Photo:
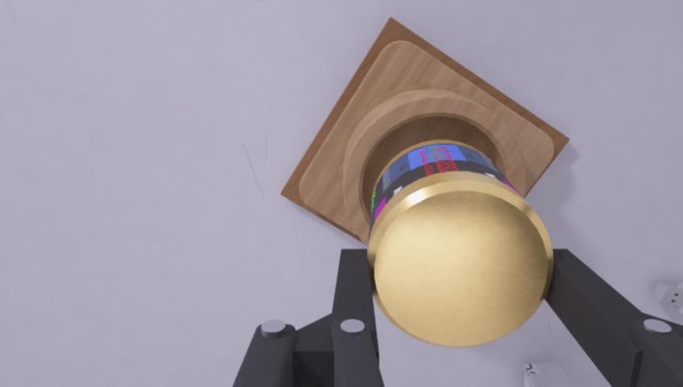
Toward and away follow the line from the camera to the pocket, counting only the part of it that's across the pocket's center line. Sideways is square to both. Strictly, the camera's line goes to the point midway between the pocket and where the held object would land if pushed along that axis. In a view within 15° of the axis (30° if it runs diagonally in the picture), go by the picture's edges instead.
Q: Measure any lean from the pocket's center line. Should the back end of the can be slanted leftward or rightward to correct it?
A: It should be slanted rightward.

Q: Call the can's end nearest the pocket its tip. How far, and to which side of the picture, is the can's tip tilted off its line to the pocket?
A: 3.8° to the right

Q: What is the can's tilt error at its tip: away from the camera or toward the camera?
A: The tip is off by 2.4° away from the camera.

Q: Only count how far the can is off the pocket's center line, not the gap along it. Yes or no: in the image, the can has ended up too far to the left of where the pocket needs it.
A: Yes

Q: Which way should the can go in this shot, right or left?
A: It should go right.
